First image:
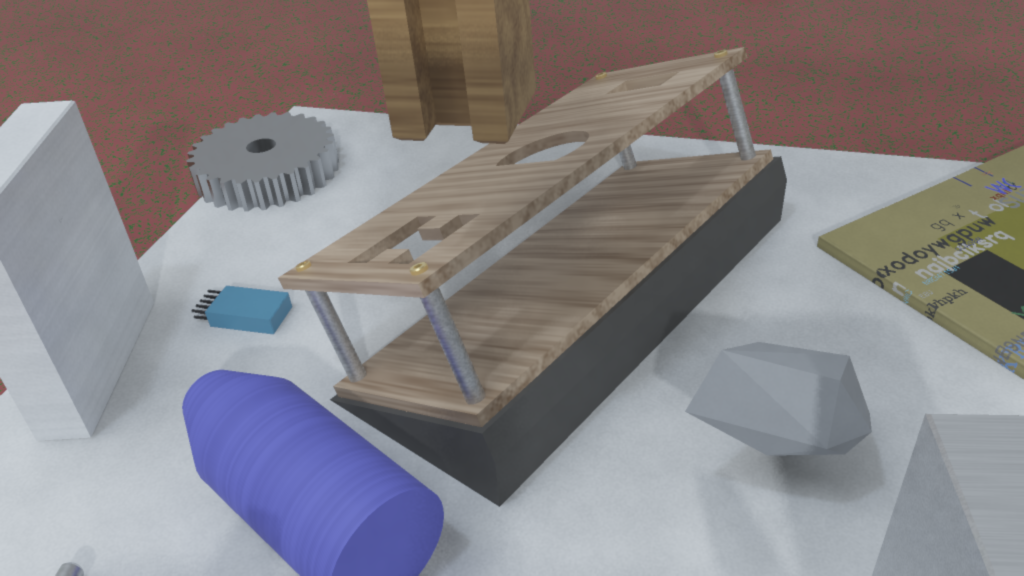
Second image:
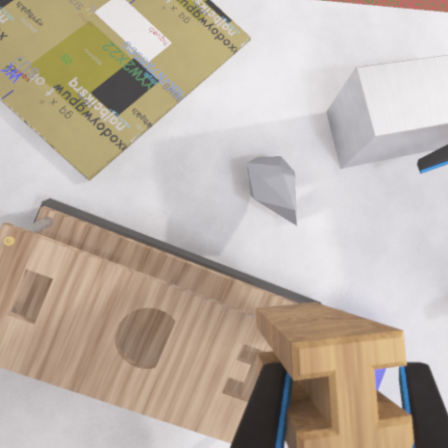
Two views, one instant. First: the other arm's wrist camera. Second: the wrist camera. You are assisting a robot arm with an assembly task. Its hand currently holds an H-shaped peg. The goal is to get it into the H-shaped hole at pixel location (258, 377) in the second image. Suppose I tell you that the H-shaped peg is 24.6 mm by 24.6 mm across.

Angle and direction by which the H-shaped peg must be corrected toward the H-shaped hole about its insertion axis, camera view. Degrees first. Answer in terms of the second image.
25° clockwise
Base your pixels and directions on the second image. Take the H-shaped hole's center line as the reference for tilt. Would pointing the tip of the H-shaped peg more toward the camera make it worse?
No
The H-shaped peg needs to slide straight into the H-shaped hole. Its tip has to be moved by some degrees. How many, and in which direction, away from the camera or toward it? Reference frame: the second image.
19 degrees, toward the camera.
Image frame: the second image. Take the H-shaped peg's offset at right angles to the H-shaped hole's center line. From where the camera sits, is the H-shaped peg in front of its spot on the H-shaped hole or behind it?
in front
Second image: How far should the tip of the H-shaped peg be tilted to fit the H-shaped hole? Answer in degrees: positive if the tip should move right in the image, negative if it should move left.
+6°
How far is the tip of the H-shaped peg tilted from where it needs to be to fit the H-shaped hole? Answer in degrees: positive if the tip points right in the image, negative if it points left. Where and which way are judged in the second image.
-6°
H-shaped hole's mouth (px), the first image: (413, 238)
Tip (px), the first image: (467, 118)
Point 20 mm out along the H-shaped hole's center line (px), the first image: (381, 166)
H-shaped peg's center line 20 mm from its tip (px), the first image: (455, 26)
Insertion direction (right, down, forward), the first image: [0.34, 0.86, 0.37]
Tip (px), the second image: (286, 335)
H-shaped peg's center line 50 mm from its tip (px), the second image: (307, 354)
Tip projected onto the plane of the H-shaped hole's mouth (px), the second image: (287, 308)
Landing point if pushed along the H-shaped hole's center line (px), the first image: (513, 235)
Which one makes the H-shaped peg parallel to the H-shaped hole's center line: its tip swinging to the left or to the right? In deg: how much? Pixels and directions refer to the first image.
Right, 12°
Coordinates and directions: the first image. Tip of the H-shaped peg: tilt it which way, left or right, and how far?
12° to the right
